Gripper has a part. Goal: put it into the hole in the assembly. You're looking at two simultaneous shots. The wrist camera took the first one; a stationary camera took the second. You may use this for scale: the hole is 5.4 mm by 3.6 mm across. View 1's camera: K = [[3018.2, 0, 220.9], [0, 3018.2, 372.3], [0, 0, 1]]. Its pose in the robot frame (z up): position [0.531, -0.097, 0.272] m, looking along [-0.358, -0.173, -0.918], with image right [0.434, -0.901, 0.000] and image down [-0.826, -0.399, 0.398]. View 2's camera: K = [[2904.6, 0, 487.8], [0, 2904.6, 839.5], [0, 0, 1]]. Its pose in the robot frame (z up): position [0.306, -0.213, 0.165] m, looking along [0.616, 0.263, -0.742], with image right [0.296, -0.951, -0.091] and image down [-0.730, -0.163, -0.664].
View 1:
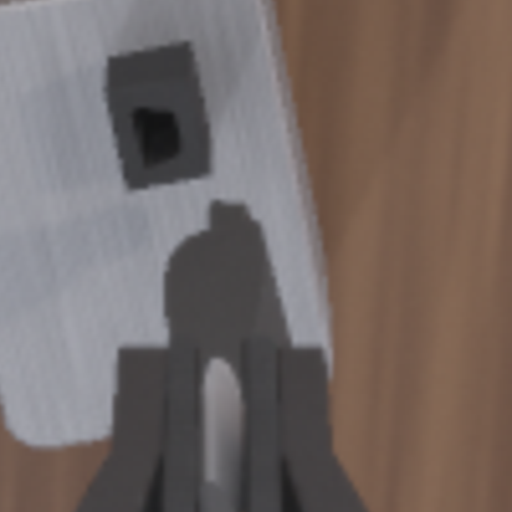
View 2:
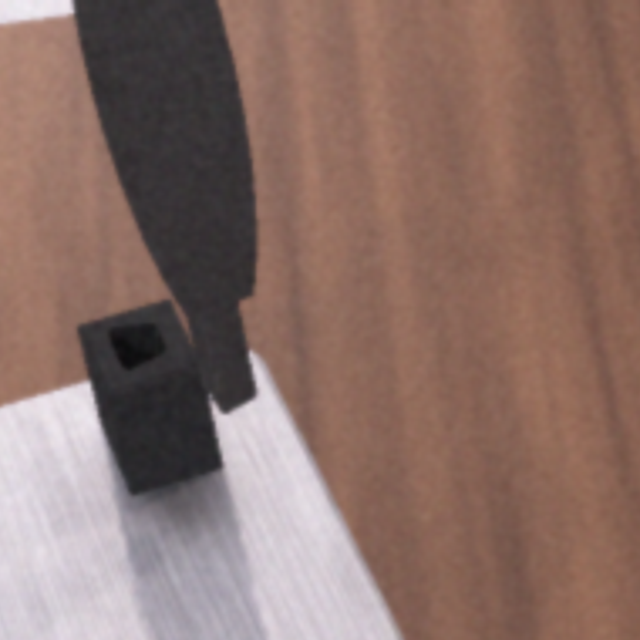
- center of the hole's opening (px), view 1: (157, 135)
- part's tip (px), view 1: (233, 223)
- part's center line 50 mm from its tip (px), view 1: (222, 438)
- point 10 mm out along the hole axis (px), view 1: (155, 176)
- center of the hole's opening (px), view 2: (138, 343)
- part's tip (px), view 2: (231, 392)
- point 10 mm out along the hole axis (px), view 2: (112, 231)
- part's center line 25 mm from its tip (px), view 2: (162, 79)
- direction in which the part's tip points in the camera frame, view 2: [0.12, 0.71, 0.70]
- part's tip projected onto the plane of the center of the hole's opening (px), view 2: (232, 395)
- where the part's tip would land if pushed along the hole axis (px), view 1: (233, 222)
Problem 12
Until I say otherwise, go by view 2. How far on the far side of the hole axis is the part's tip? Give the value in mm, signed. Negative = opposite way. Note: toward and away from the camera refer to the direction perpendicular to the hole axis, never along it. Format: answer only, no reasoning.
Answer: -8.0
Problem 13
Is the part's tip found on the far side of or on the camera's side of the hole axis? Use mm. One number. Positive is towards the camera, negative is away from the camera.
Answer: 8.0
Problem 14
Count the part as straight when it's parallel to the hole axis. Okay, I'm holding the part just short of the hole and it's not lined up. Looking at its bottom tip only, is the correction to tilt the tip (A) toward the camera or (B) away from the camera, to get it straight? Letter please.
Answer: B
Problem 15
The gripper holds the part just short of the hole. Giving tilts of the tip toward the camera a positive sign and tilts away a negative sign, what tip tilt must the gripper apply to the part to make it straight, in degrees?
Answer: -4°
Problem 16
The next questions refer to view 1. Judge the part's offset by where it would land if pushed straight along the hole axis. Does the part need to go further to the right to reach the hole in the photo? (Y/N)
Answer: N
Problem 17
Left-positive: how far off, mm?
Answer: -6.4 mm
